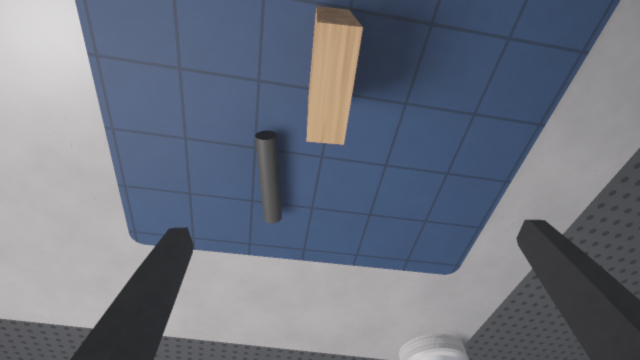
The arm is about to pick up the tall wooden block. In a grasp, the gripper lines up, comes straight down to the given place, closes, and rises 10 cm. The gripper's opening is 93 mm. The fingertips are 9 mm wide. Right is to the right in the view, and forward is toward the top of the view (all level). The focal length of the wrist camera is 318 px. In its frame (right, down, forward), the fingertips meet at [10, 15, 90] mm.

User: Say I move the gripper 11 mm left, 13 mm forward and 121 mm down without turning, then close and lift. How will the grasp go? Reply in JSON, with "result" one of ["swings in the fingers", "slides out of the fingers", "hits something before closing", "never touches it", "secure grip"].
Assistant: {"result": "secure grip"}
